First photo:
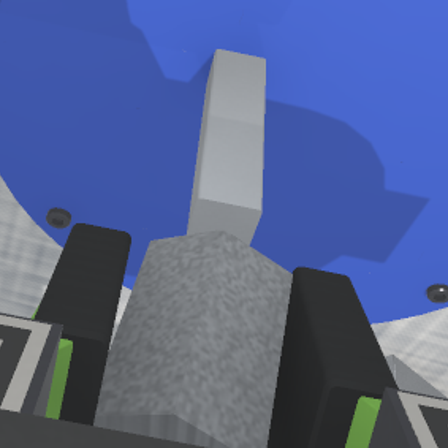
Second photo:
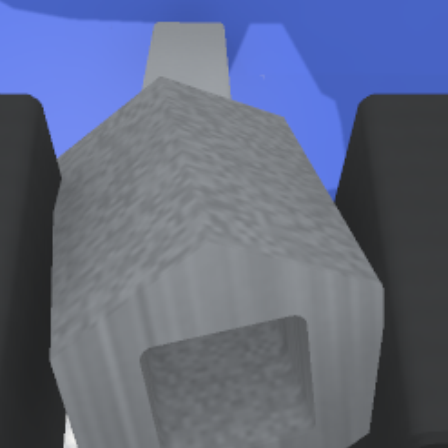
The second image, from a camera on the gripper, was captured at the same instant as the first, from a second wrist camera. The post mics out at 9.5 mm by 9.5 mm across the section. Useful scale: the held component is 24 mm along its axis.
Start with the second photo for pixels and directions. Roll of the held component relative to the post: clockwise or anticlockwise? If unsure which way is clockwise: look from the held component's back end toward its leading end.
Anticlockwise
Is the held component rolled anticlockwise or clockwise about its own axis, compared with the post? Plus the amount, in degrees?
7.7° anticlockwise
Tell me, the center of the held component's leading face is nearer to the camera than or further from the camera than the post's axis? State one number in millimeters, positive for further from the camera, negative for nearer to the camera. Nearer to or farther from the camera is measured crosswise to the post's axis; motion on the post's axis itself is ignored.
-1.8
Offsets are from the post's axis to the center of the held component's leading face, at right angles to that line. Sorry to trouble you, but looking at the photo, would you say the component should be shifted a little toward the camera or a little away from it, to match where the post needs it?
away
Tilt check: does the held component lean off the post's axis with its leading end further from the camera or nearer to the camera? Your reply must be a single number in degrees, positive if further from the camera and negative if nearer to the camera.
-1.3
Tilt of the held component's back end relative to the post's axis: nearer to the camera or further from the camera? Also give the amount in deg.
1.3° further
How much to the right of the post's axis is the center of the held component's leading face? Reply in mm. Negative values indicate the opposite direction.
-0.3
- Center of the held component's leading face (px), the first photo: (217, 281)
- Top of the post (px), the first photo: (223, 224)
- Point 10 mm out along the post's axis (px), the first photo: (218, 285)
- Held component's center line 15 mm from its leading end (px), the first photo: (191, 384)
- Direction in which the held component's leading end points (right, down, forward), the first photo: [0.24, -0.55, 0.80]
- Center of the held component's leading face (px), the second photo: (181, 193)
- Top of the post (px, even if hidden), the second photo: (185, 169)
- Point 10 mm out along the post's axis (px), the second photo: (183, 221)
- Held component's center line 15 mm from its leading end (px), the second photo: (208, 298)
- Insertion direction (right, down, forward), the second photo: [-0.07, -0.46, 0.89]
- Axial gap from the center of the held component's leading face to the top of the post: 8.3 mm
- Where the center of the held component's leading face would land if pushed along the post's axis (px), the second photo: (182, 152)
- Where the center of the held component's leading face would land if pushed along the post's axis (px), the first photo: (222, 232)
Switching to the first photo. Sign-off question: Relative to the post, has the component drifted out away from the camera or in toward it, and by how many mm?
Out away from the camera, 1.8 mm
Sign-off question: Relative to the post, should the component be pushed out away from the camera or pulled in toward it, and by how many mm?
In toward the camera, 1.8 mm
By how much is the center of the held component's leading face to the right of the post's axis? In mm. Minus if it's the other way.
-0.1
